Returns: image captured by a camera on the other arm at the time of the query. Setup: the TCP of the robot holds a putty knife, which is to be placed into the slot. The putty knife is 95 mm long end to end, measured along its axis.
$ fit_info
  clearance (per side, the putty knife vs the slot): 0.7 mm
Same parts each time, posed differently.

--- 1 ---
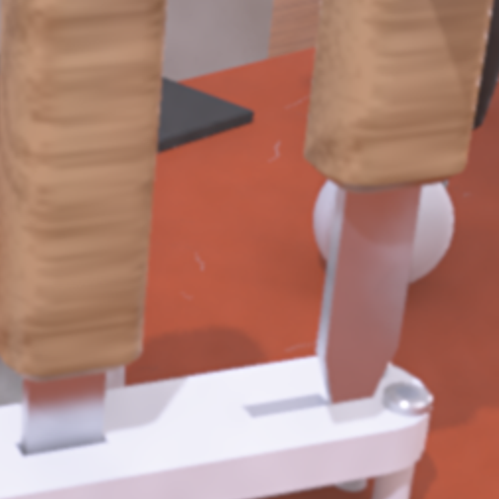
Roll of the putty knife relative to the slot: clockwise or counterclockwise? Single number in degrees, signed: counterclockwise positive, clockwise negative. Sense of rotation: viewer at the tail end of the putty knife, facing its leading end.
0
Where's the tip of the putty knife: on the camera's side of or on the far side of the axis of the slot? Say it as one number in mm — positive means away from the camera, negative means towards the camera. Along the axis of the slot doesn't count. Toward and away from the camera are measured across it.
-4.6

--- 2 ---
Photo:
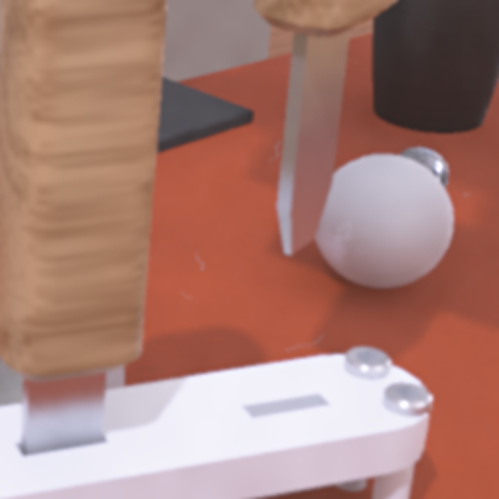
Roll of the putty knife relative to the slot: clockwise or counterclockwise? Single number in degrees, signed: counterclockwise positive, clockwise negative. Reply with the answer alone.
31
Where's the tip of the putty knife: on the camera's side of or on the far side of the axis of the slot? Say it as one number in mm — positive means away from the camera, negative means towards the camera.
5.6

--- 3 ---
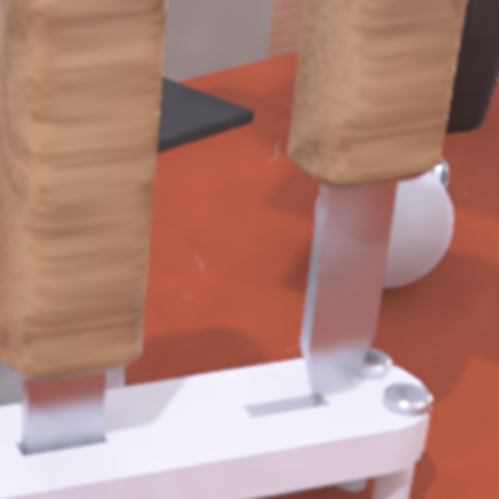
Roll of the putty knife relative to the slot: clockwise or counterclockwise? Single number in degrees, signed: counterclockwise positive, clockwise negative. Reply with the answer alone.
5
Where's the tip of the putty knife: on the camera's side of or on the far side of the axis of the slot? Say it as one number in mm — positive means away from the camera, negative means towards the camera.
4.3

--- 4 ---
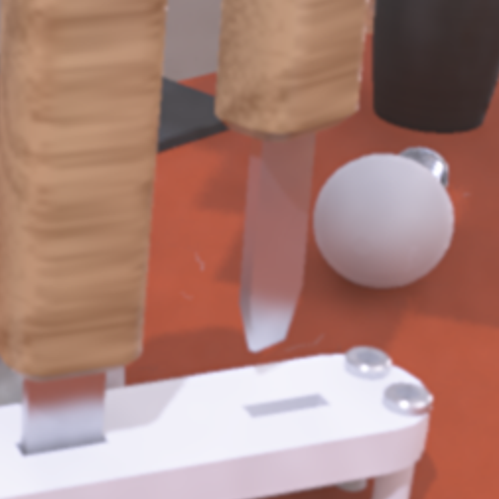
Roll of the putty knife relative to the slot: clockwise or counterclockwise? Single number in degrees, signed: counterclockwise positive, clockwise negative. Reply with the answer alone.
21
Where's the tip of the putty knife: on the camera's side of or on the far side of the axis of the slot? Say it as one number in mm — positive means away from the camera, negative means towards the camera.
6.1

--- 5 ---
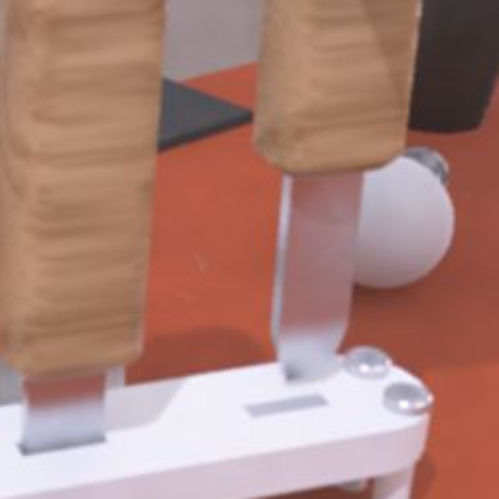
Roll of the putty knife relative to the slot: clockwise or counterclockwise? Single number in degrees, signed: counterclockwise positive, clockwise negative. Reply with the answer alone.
0
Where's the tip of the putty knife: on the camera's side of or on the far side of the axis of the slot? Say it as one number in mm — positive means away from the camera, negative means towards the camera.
6.2

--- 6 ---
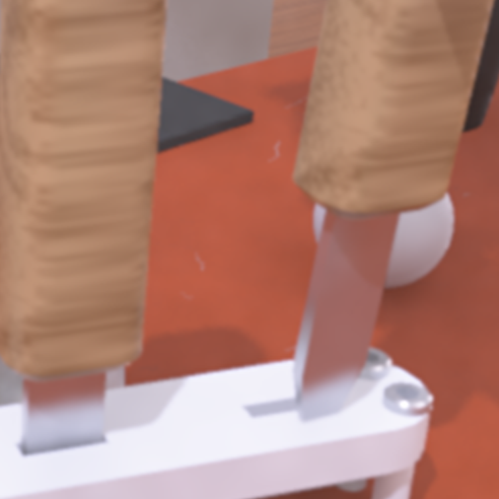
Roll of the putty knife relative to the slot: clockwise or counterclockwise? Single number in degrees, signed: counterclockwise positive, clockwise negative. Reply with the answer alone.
9
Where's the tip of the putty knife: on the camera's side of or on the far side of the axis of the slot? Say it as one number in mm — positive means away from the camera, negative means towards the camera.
-2.1

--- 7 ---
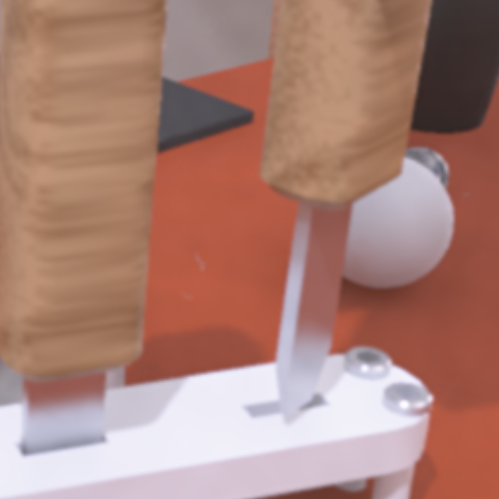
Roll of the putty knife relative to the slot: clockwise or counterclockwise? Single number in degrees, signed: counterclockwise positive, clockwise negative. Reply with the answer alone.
30
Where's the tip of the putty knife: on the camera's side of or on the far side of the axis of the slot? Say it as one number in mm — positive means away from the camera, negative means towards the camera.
-3.9

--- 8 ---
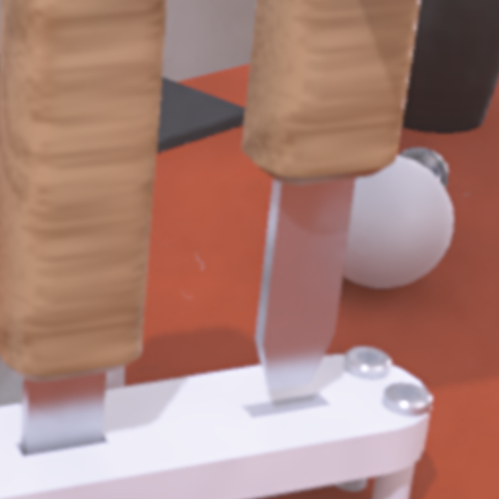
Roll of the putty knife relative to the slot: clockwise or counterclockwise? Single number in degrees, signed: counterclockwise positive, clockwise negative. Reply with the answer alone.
0
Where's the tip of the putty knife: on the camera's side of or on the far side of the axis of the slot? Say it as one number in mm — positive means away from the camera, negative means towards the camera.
0.0
